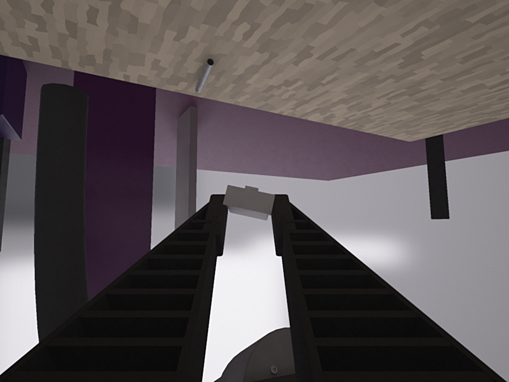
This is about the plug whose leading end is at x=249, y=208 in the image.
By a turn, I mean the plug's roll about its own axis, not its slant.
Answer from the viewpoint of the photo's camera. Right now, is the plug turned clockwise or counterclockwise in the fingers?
Clockwise

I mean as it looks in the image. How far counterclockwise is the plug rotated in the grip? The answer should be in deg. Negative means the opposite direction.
-12.6

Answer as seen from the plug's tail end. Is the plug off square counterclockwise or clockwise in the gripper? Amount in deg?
Clockwise, 12.6°

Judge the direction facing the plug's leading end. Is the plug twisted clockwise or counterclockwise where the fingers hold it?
Counterclockwise
